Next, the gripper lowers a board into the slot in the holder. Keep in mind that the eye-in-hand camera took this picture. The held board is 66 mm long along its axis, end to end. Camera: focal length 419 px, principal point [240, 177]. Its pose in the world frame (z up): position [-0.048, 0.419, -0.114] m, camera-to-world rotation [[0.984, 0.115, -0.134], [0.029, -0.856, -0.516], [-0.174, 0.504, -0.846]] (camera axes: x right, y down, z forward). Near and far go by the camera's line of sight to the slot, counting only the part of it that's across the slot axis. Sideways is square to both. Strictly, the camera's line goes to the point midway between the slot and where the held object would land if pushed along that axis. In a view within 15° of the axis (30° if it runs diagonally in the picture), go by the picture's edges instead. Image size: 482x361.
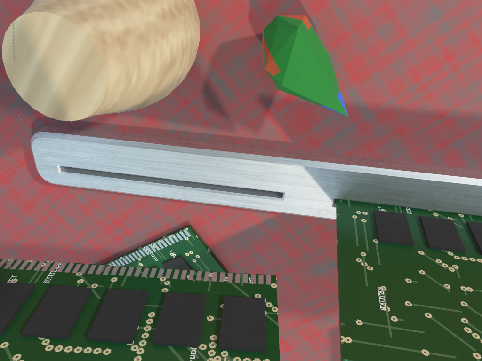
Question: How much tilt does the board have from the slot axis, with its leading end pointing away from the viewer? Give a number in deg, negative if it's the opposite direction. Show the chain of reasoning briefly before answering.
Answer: Leading end at [124, 267]
20 mm back along its center line: [98, 326]
If it were straight, that would be at [88, 328]
The difference has a component of 6.0 px toward the viewer
At about 2.68 px/mm, that's 6.0 / 2.68 = 2.2 mm
Its back end leans asin(2.2 / 20) = 6° that way, so its leading end points away from the viewer
Answer: 6
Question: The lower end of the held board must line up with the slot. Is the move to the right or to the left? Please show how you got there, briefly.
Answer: Leading end at [124, 267], slot at [166, 182]
Gap along the axis ≈ 42.0 mm
Pushed straight in, it lands at [173, 185]
Its miss has a component of 7.1 px to the right
Scale that way ≈ 2.88 px/mm
Offset = 7.1 / 2.88 = 2.5 mm
Answer: Left
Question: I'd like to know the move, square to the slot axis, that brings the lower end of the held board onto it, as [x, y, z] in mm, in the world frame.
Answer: [-2.3, 0.9, 0.0]
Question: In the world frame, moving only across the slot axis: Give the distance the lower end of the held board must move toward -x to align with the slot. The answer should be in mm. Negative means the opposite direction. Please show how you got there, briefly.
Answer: Move to the right ≈ -2.5 mm, along [0.87, -0.49, 0.00]
Move away from the viewer ≈ 0.3 mm, along [-0.49, -0.87, 0.00]
x: -2.5 × 0.87 + 0.3 × -0.49 = -2.3 mm
Answer: 2.3
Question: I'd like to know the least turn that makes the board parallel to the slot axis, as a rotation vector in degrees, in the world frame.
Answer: [3, -7, 0]
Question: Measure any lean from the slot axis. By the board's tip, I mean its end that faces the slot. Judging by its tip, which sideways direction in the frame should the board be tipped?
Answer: Right
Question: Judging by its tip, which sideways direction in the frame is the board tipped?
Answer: Left
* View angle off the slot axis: 37°
